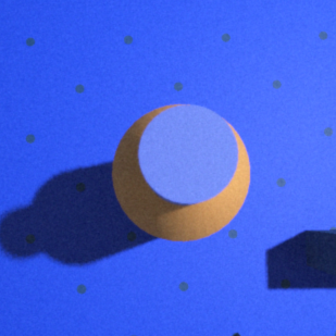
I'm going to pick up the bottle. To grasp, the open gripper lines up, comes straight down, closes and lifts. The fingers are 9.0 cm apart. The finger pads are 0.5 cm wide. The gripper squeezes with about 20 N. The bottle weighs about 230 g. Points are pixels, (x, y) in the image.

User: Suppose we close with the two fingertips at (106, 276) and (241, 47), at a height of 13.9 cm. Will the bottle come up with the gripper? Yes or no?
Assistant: Yes
